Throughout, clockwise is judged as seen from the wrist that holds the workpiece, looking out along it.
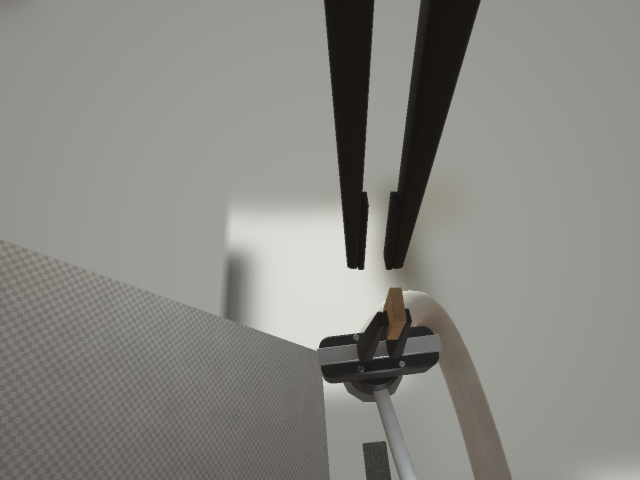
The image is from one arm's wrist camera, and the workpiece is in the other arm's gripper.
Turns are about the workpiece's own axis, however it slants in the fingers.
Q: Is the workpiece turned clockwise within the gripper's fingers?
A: no

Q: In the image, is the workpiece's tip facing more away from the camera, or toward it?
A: toward
